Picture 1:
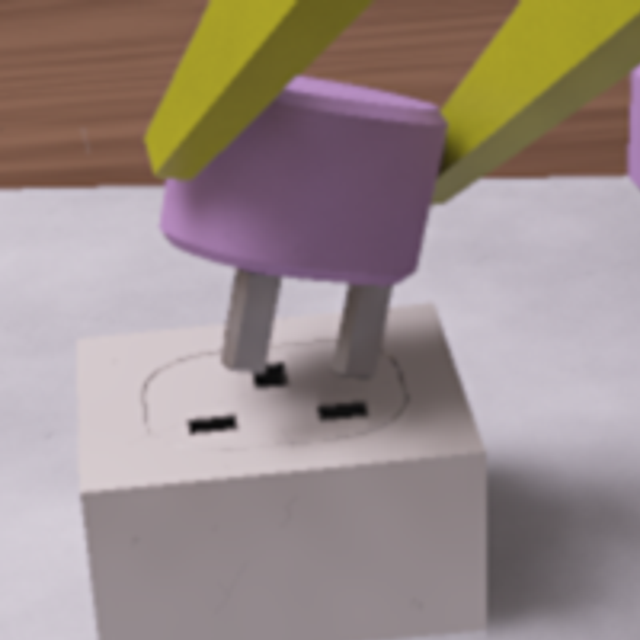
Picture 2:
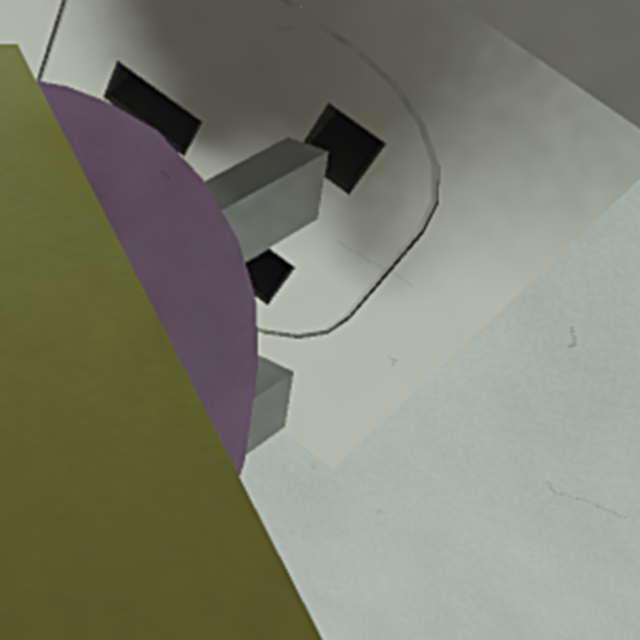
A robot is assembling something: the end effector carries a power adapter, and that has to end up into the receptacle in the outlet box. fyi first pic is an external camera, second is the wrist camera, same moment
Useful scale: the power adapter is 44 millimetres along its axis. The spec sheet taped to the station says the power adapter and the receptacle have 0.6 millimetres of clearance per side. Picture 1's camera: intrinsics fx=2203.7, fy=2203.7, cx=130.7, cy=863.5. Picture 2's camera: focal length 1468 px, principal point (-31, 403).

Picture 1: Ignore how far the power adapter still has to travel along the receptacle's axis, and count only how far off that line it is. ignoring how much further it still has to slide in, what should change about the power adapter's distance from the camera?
make it farther

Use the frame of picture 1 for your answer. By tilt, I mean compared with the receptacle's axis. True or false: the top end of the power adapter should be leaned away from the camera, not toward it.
False

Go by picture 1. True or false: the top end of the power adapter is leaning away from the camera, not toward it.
True

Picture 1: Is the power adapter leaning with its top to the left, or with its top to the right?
Top to the right

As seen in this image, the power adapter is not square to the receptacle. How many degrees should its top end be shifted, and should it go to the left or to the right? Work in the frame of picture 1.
14 degrees, to the left
